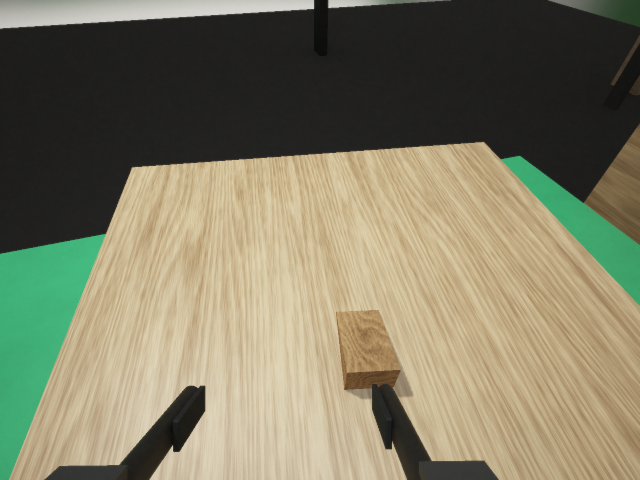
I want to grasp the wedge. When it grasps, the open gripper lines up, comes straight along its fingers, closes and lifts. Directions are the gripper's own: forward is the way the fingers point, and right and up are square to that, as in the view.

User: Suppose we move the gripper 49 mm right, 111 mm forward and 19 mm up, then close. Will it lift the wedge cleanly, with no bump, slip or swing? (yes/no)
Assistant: no
